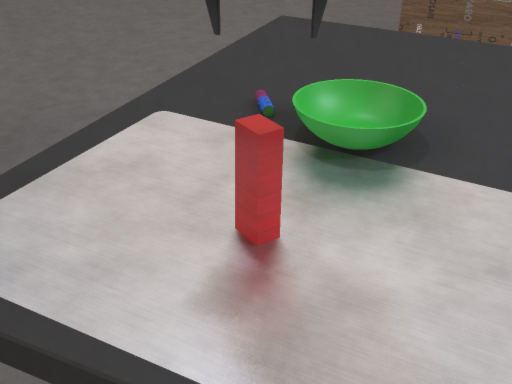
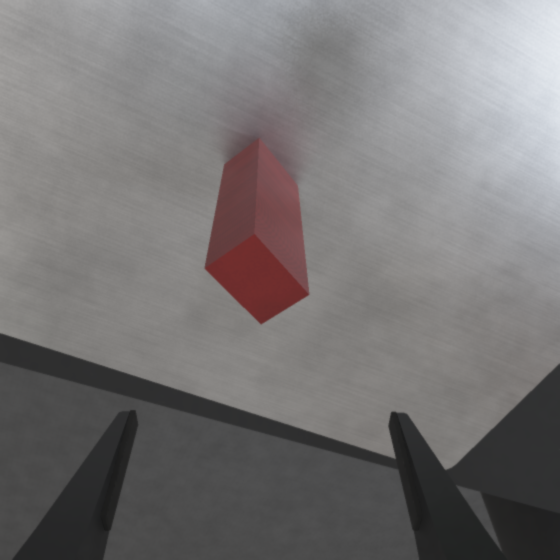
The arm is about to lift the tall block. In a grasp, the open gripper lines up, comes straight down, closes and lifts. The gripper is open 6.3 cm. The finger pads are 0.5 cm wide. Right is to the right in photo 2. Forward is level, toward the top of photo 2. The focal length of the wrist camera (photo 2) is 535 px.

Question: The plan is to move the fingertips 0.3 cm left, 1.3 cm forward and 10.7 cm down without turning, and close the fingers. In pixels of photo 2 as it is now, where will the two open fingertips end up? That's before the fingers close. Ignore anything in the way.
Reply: [180, 189] and [337, 191]

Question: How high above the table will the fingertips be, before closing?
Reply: 5.5 cm

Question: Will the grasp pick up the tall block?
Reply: No.
